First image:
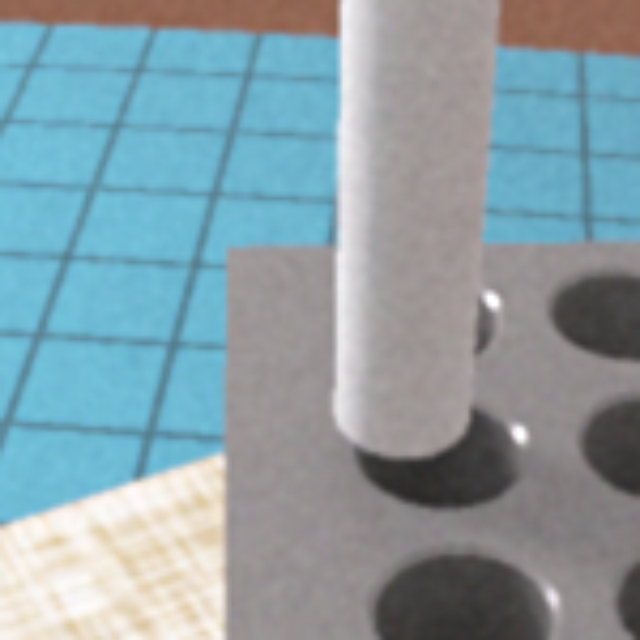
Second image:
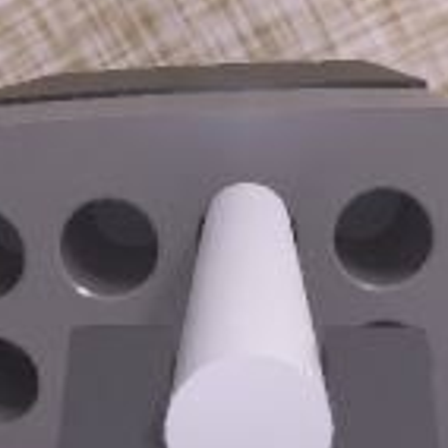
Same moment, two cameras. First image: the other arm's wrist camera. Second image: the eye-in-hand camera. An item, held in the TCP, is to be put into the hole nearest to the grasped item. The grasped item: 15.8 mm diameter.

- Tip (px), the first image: [402, 419]
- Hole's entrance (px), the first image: [442, 449]
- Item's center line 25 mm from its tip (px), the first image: [409, 244]
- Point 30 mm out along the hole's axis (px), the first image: [455, 242]
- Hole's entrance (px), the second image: [245, 243]
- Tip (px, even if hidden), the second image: [247, 223]
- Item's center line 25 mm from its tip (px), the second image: [247, 253]
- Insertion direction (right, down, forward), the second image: [0.00, -0.38, 0.93]
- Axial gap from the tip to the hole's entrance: 5 mm
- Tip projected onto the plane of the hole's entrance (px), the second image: [247, 218]
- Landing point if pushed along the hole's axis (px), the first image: [400, 448]
